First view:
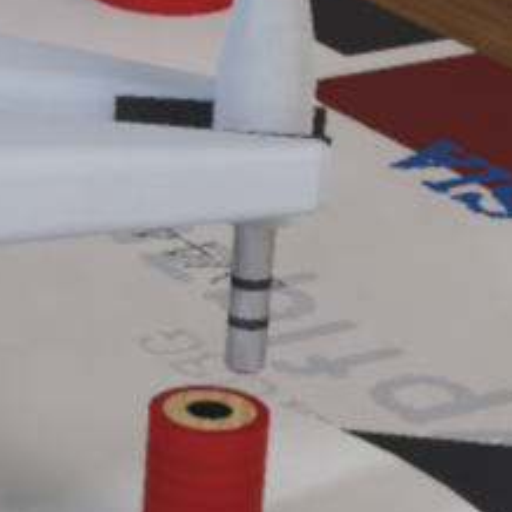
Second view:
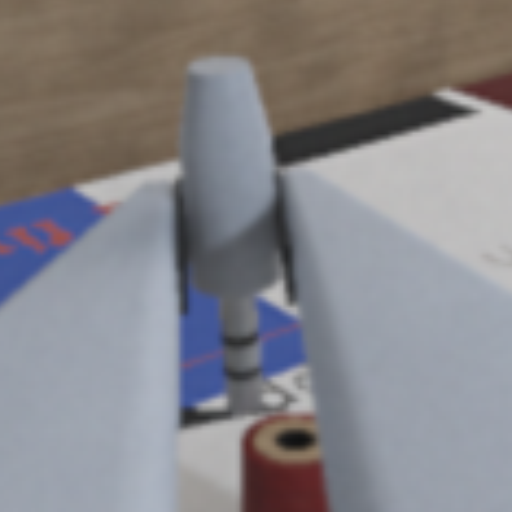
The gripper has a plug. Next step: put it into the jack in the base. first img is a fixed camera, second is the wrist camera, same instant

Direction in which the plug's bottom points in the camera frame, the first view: [-0.05, 0.94, 0.34]
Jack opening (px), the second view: [295, 440]
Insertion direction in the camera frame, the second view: [0.03, 0.95, 0.31]
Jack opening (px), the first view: [209, 410]
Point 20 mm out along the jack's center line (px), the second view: [298, 247]
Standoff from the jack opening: 1.9 mm
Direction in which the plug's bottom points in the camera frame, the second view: [0.09, 0.95, 0.31]
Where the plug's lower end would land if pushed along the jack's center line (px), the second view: [245, 425]
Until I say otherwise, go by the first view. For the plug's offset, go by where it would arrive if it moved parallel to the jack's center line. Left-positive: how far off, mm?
-2.7 mm
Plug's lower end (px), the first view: [244, 370]
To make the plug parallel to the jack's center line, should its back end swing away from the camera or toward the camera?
Toward
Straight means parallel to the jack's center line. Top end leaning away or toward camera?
away
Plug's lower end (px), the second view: [245, 409]
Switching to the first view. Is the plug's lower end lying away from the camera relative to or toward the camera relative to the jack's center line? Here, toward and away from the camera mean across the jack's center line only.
Away
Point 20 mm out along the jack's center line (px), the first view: [225, 188]
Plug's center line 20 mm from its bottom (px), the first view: [261, 144]
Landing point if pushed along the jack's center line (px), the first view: [242, 389]
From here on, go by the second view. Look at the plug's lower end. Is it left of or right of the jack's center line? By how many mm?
Left, 4.8 mm
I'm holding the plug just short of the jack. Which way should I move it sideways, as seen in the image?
Right.
